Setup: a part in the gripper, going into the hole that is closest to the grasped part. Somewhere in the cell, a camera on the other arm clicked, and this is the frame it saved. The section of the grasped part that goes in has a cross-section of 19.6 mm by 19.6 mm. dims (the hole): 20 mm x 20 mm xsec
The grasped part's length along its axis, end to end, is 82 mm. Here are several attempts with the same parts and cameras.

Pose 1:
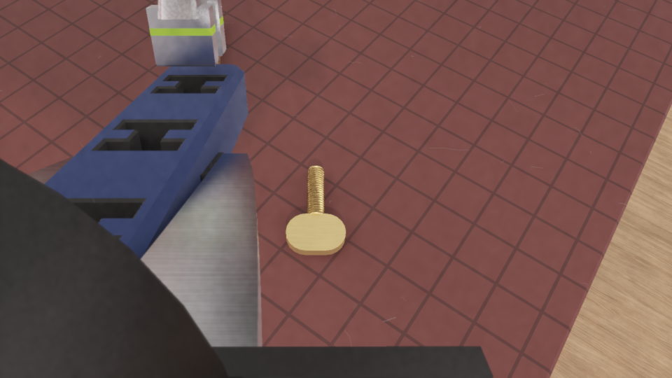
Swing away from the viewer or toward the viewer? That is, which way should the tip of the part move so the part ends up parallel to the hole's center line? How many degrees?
toward, 1 deg
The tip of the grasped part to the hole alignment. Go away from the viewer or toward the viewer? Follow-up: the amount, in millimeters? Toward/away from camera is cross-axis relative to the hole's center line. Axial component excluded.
toward, 6.2 mm
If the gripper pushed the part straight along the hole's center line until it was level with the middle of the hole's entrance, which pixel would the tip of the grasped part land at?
[195, 78]

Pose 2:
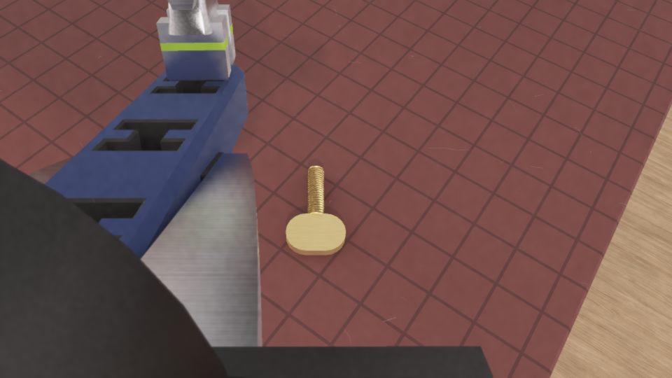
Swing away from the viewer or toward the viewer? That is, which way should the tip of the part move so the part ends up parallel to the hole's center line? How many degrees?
toward, 6 deg
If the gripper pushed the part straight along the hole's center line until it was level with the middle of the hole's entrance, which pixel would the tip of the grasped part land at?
[205, 83]

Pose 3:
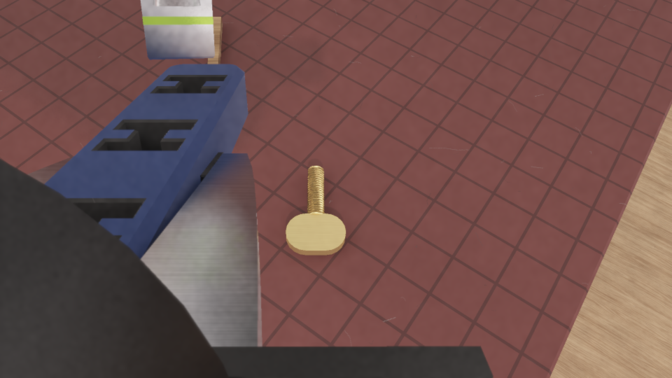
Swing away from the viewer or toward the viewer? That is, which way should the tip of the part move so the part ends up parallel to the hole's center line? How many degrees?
toward, 1 deg
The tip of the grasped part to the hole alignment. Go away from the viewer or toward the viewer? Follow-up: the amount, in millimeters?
away, 6.5 mm
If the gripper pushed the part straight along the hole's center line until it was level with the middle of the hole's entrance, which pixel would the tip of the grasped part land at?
[185, 89]

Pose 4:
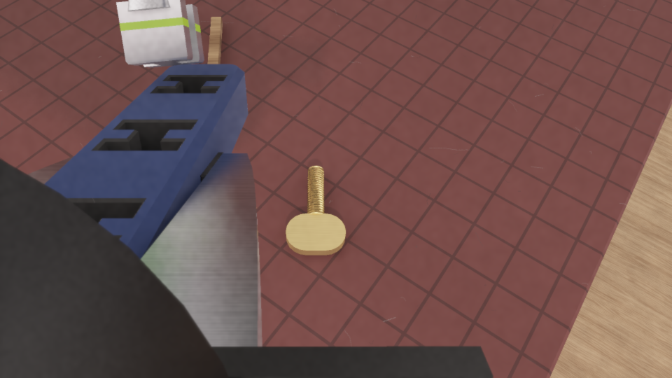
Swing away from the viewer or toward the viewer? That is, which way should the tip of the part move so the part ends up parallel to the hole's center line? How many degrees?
away, 19 deg
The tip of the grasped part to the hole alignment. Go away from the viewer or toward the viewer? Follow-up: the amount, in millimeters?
away, 0.1 mm
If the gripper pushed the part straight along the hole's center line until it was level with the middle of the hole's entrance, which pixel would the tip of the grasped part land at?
[171, 85]

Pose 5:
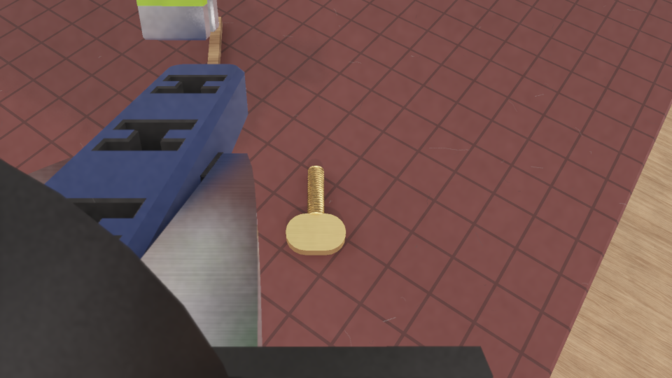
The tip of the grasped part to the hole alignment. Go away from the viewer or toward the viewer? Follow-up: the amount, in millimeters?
toward, 0.1 mm
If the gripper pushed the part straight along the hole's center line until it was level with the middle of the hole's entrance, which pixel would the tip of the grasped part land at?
[190, 83]

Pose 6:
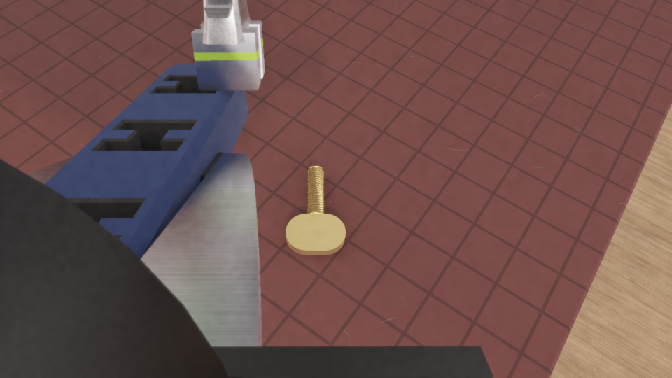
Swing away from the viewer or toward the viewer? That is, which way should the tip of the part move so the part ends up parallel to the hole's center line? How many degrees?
0 deg
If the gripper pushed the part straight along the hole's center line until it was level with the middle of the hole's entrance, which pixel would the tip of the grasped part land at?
[233, 82]

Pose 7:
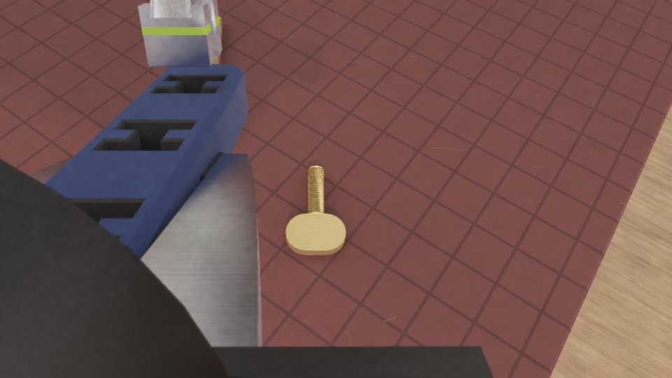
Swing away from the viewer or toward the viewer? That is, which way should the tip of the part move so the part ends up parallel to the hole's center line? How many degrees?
0 deg
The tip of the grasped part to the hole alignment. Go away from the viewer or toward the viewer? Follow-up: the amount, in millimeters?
0.0 mm
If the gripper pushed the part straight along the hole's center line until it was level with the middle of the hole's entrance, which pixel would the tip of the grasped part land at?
[190, 83]

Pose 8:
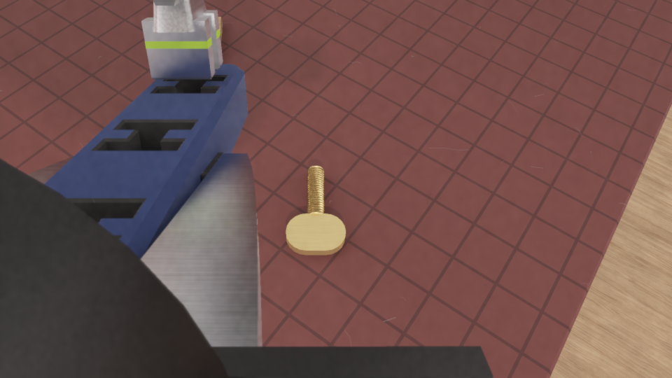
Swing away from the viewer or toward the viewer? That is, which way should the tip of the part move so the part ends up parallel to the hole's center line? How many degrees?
0 deg
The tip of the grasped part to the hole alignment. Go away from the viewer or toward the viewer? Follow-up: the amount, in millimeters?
toward, 2.7 mm
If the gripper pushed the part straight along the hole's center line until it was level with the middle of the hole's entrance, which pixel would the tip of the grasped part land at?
[190, 81]
